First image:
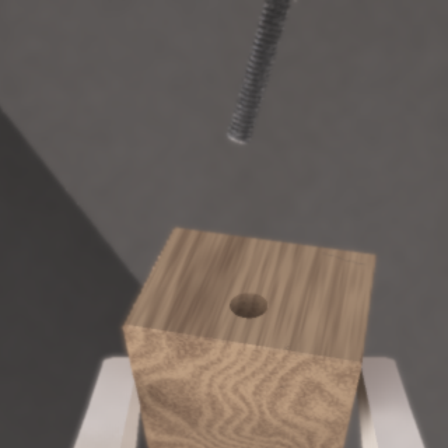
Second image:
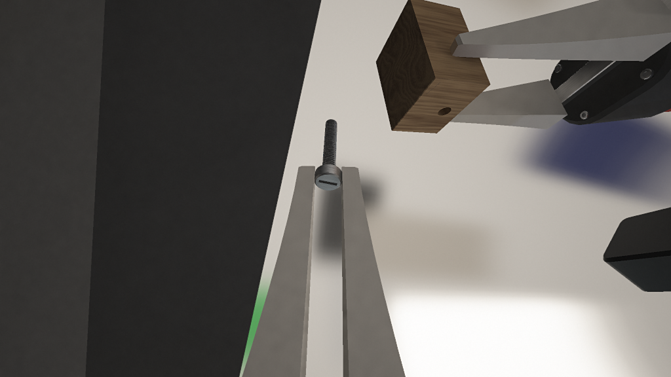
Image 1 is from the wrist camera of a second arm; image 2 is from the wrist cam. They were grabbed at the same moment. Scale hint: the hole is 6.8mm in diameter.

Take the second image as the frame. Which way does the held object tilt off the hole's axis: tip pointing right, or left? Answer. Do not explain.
right
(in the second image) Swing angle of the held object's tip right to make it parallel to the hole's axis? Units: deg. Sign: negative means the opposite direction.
-3
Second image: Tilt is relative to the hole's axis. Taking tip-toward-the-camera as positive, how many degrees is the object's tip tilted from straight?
-19 degrees
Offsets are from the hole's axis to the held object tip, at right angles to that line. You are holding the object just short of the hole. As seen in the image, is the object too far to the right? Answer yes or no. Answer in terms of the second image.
No
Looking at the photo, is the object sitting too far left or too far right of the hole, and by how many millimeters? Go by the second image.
Too far left, 55.6 mm
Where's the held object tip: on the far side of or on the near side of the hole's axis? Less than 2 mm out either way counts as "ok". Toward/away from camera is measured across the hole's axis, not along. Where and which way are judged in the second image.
near side
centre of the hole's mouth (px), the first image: (248, 305)
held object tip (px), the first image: (238, 139)
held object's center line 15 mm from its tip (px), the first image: (257, 71)
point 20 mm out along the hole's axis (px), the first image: (249, 203)
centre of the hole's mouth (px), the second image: (444, 111)
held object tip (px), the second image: (331, 123)
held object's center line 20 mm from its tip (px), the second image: (329, 151)
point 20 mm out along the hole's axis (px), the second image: (455, 145)
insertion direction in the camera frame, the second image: [-0.12, -0.93, 0.35]
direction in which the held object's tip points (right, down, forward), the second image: [0.03, -0.78, 0.62]
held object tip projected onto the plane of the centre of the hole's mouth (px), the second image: (331, 121)
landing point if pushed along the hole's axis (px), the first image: (238, 143)
